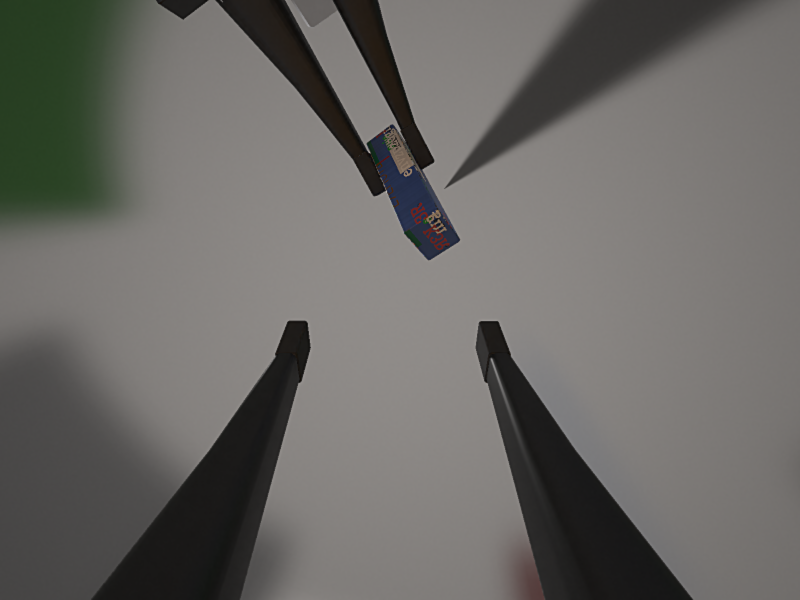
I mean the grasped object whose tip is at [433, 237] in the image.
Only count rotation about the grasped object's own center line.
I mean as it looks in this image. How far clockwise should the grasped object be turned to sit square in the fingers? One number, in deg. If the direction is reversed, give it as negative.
5

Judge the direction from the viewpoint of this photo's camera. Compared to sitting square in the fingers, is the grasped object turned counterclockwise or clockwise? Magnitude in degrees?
Counterclockwise, 5 degrees
